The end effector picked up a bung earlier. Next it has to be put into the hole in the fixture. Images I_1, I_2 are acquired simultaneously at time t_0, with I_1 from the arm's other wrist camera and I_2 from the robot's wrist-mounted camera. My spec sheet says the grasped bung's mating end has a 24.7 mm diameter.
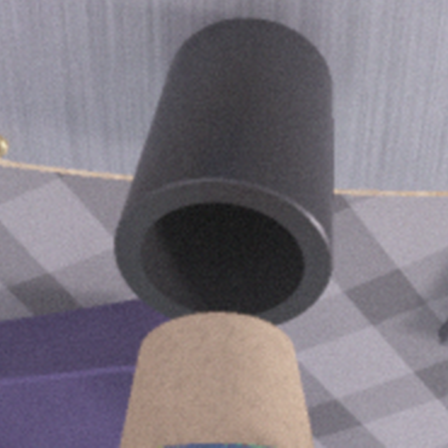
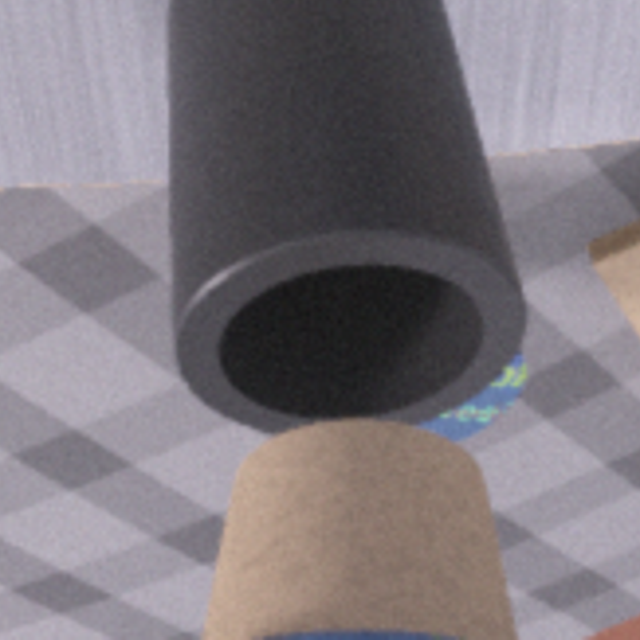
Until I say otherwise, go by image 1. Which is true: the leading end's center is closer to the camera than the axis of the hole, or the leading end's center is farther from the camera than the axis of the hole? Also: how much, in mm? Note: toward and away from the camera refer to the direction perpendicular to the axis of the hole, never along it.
farther, 1.7 mm
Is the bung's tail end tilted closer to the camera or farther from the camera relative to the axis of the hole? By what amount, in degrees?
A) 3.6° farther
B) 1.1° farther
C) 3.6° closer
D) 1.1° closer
A
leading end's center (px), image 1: (217, 357)
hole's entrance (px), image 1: (221, 263)
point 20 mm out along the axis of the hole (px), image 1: (204, 361)
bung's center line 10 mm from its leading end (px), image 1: (217, 416)
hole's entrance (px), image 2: (352, 347)
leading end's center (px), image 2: (359, 492)
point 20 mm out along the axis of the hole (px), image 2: (378, 523)
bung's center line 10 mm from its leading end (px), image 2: (359, 587)
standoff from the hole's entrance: 17.7 mm
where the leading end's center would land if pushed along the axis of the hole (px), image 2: (337, 337)
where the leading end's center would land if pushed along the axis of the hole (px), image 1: (230, 272)
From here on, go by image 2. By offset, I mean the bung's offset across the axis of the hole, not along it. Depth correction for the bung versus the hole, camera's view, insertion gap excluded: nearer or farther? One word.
farther
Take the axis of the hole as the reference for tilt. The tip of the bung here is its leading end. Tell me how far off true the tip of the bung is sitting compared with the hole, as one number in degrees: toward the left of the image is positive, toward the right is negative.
-6.3°
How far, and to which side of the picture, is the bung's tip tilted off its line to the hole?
6.3° to the right
